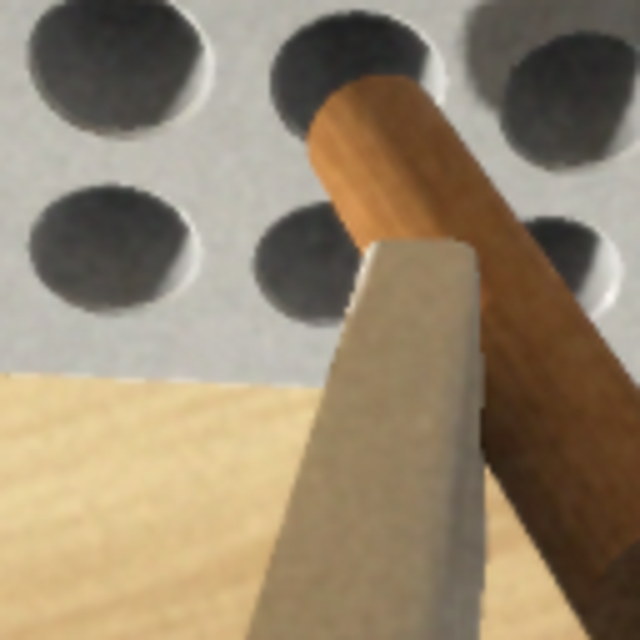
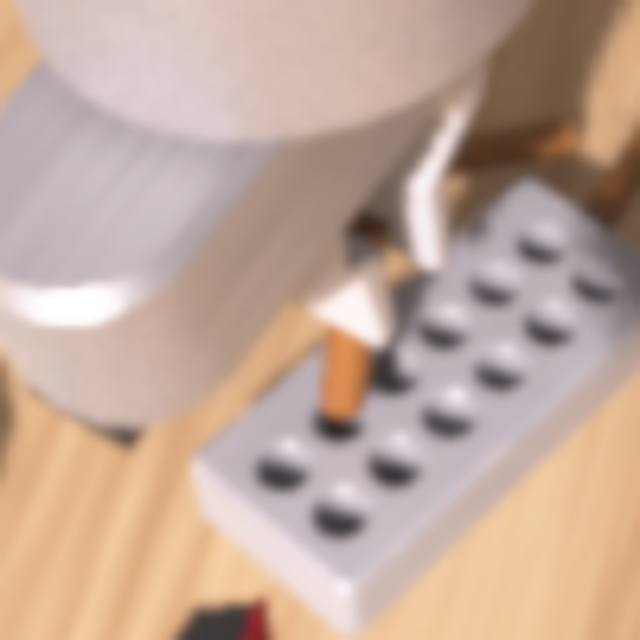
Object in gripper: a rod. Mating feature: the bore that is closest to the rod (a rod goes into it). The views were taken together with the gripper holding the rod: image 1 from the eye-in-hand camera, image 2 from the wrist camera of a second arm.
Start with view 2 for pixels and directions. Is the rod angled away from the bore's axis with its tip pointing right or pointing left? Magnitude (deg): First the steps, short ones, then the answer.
Tip at [342, 402]
30 mm back along its center line: [359, 272]
If it were straight, that would be at [333, 301]
The difference has a component of 29.2 px right
At about 5.78 px/mm, that's 29.2 / 5.78 = 5.1 mm
Its back end leans asin(5.1 / 30) = 10° that way, so its tip points left
Answer: 10° left
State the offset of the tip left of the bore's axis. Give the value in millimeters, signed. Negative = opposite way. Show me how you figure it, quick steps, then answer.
Tip at [342, 402], bore at [339, 419]
Gap along the axis ≈ 5.1 mm
Pushed straight in, it lands at [343, 417]
Its miss has a component of 4.4 px right
Scale that way ≈ 5.31 px/mm
Offset = 4.4 / 5.31 = 0.8 mm
Answer: -0.8
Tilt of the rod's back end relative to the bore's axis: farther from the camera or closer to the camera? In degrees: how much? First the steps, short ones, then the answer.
Tip at [342, 402]
30 mm back along its center line: [359, 272]
If it were straight, that would be at [333, 301]
The difference has a component of 31.8 px farther from the camera
At about 4.49 px/mm, that's 31.8 / 4.49 = 7.1 mm
Its back end leans asin(7.1 / 30) = 14° that way, so its tip points closer to the camera
Answer: 14° farther
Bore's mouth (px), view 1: [358, 85]
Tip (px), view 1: [374, 136]
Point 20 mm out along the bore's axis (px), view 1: [372, 283]
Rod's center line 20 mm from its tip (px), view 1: [497, 325]
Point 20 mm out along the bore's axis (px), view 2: [333, 356]
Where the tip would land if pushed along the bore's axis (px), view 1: [371, 90]
